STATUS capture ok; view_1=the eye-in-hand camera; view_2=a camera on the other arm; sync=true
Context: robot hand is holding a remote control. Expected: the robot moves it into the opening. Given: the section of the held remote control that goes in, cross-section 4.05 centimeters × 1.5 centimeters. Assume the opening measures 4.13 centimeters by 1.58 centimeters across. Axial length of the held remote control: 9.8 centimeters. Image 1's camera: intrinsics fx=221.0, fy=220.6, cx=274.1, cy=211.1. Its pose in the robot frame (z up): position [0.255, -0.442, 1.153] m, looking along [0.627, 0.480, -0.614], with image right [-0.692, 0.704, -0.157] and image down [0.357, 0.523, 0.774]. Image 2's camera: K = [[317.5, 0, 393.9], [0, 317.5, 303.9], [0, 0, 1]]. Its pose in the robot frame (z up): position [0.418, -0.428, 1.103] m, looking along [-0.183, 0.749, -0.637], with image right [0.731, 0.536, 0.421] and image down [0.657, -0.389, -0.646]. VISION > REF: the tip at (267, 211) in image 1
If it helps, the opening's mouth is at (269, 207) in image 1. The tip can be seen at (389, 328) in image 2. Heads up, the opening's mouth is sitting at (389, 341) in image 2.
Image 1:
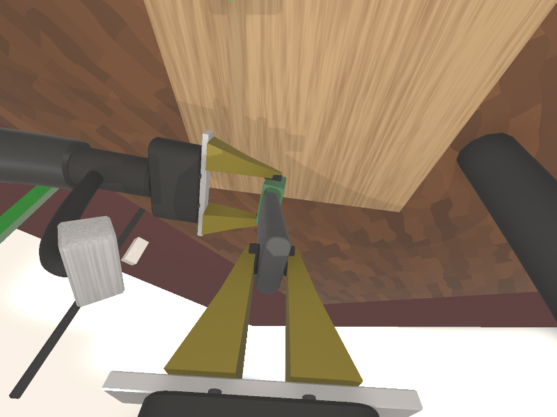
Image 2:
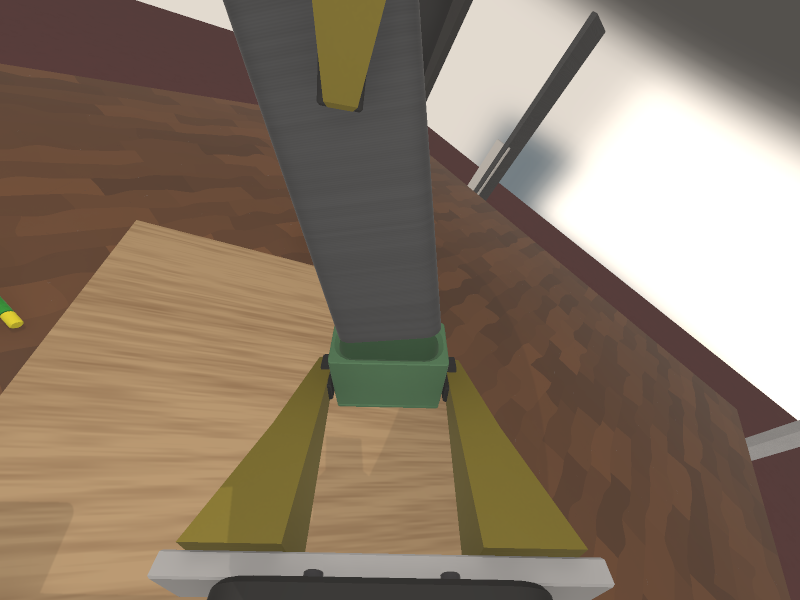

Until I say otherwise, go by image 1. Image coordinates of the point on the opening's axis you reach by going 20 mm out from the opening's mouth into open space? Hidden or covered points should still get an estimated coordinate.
(266, 216)
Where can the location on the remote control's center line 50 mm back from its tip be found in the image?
(269, 232)
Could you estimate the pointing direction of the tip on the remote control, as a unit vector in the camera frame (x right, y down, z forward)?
[-0.06, -0.34, 0.94]
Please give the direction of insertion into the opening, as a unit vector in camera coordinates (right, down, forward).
[0.10, -0.46, 0.88]
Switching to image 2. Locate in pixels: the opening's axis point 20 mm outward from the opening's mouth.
(389, 308)
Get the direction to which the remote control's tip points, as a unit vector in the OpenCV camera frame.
[0.14, 0.78, 0.61]
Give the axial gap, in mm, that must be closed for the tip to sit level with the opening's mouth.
8.8 mm
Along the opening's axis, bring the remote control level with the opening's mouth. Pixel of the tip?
(389, 342)
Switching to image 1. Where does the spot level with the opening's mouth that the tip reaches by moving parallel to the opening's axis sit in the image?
(268, 207)
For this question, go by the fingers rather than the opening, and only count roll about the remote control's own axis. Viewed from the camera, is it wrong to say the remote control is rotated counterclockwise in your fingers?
Yes
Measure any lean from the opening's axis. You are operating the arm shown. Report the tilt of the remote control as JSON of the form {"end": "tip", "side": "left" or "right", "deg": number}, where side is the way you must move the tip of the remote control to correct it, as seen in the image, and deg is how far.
{"end": "tip", "side": "right", "deg": 7}
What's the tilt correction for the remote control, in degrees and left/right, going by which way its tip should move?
7° right
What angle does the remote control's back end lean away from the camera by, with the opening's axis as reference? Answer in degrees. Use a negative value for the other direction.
-10
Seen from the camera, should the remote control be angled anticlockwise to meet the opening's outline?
Yes
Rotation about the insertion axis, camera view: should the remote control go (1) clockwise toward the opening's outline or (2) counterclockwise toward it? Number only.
2
